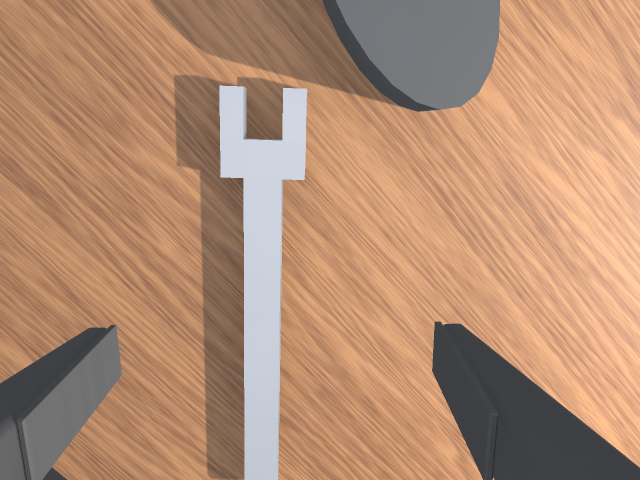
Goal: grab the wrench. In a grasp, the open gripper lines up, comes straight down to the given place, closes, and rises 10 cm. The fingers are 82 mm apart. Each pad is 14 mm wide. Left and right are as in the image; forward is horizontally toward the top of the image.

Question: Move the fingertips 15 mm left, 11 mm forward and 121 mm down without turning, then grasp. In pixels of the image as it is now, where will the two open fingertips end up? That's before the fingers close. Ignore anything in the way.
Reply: [182, 219] and [347, 218]

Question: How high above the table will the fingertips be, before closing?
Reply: 16 mm

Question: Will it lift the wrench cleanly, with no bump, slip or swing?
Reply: No.
